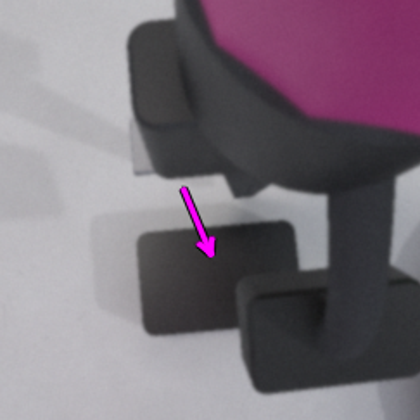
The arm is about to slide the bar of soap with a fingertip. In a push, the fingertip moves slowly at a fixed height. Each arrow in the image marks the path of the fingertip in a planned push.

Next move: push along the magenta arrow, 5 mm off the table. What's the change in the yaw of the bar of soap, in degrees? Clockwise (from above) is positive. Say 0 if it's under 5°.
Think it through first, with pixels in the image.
The push goes from (183, 189) to (210, 254).
In the image, it goes mostly down.
The center of mass is at (218, 277).
The push's line passes through the center of mass.
Pushing down, through the center of mass, slides it with almost no turn.
Answer: 0
